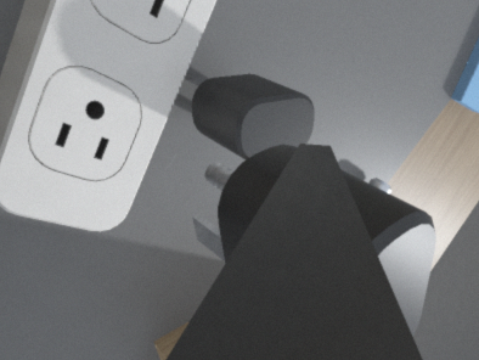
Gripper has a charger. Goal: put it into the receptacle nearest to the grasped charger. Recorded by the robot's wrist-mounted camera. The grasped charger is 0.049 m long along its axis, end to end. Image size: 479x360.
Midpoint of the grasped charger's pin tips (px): [217, 195]
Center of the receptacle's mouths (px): [88, 127]
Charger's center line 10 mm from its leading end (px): [244, 214]
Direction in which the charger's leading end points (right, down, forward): [-0.68, -0.48, 0.56]
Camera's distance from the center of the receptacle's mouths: 17.6 cm
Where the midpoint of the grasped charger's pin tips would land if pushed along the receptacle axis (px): [90, 103]
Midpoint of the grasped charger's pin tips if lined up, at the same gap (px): [210, 226]
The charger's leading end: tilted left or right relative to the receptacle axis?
Left
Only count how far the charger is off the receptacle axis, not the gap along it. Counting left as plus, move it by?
2.5 mm
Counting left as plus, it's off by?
-2.5 mm
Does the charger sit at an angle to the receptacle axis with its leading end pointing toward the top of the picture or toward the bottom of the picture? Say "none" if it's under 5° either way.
none
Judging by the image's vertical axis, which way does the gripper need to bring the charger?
Down
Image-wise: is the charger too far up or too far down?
Too far up
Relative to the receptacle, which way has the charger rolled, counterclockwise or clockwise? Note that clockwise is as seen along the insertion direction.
Counterclockwise
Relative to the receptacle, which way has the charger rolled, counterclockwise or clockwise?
Counterclockwise
